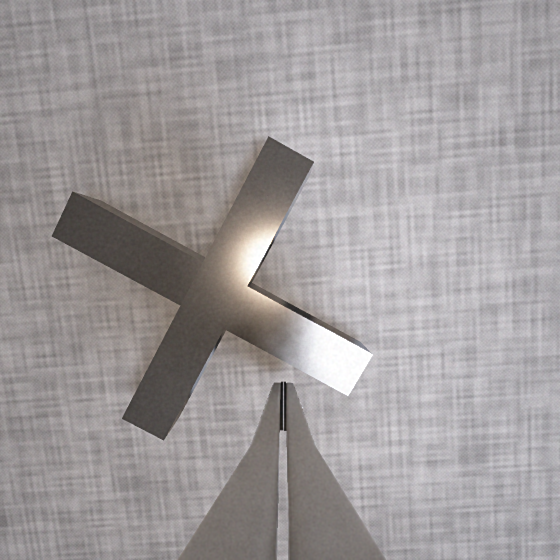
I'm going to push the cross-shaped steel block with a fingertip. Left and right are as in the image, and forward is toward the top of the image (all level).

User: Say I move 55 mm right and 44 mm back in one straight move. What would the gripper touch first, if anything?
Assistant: Nothing
